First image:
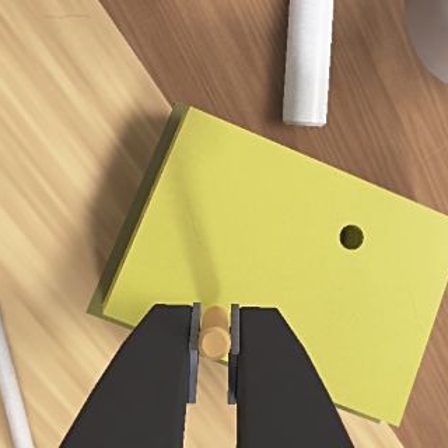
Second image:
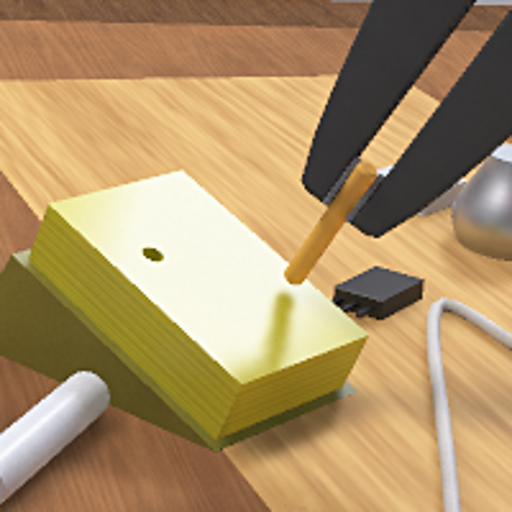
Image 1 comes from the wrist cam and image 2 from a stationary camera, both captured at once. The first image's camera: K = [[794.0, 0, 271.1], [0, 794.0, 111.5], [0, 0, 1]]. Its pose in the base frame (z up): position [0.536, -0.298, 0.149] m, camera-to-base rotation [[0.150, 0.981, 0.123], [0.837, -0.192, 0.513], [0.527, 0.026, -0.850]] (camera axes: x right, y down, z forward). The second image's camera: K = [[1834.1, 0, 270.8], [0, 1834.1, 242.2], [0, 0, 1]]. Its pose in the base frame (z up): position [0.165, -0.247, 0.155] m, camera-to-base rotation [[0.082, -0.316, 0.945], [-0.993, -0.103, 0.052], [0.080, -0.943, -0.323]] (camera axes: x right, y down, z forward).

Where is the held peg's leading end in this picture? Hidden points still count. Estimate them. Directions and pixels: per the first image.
(215, 318)

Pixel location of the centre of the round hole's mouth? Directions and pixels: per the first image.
(351, 237)

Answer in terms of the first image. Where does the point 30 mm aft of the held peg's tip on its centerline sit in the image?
(214, 336)

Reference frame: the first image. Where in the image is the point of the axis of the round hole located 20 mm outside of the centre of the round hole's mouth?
(381, 239)

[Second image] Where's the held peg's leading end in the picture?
(291, 279)

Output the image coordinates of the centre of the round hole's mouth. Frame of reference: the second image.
(152, 254)

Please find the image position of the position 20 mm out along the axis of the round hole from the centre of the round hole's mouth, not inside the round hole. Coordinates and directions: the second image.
(179, 190)

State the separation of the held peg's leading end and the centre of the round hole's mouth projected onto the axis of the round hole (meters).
0.0024 m

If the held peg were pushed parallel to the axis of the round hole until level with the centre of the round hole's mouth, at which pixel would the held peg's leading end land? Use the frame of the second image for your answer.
(288, 286)

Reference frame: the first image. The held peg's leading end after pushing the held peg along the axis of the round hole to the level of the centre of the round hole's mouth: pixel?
(213, 317)

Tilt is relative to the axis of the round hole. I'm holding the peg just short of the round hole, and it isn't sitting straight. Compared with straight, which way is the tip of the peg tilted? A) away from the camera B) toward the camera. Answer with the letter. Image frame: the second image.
A

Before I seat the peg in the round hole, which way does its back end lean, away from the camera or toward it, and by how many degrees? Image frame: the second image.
Toward the camera, by 2 degrees.

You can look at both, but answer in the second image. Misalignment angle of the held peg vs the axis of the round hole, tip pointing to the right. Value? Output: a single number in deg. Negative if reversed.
-8

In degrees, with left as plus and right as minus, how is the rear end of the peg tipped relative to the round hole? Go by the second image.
-8°

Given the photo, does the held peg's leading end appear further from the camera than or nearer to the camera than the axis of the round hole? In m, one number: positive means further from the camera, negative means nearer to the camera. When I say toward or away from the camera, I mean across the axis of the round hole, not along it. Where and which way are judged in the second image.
0.0116
